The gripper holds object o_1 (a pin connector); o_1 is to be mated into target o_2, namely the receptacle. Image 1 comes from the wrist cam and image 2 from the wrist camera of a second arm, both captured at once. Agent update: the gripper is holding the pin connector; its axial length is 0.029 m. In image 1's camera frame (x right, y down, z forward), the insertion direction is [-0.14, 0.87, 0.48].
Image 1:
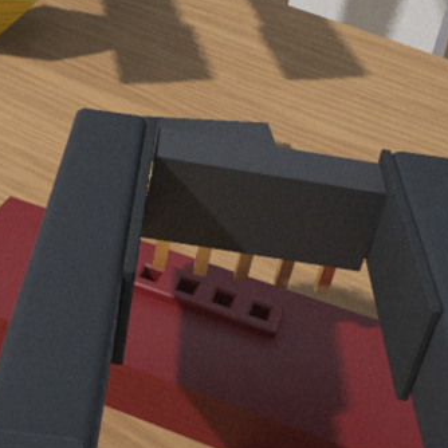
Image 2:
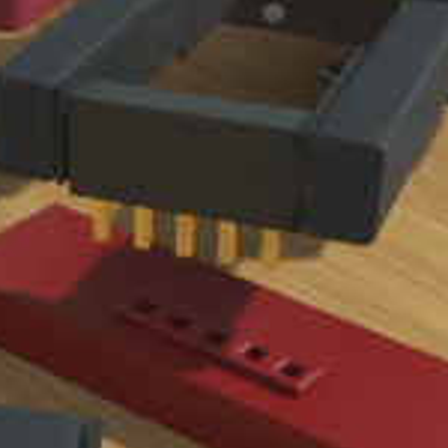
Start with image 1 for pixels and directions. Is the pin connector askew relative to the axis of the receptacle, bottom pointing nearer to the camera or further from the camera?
Further
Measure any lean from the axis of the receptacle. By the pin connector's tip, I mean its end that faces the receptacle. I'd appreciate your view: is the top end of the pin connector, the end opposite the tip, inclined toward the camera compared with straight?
Yes
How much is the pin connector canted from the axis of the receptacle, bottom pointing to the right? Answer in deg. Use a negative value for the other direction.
-2
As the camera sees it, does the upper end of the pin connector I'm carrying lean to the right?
Yes
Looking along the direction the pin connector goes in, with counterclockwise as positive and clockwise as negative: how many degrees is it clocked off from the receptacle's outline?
17°
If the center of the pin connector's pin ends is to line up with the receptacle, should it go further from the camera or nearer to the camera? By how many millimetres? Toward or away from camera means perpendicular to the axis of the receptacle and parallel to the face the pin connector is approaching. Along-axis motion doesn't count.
Further, 6.7 mm
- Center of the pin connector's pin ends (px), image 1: (240, 277)
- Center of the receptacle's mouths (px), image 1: (186, 285)
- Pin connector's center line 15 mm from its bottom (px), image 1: (256, 217)
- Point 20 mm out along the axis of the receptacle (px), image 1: (200, 208)
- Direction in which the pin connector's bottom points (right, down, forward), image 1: [-0.17, 0.85, 0.50]
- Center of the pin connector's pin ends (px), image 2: (184, 252)
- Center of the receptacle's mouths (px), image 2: (216, 335)
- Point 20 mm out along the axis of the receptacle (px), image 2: (222, 237)
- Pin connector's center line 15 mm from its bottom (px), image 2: (186, 176)
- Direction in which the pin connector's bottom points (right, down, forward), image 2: [-0.02, 0.85, 0.52]
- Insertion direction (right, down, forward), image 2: [-0.03, 0.83, 0.56]
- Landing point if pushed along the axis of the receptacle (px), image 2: (181, 303)
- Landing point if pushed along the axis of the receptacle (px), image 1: (231, 317)
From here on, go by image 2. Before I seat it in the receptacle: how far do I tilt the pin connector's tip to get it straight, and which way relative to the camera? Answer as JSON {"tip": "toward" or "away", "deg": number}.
{"tip": "away", "deg": 2}
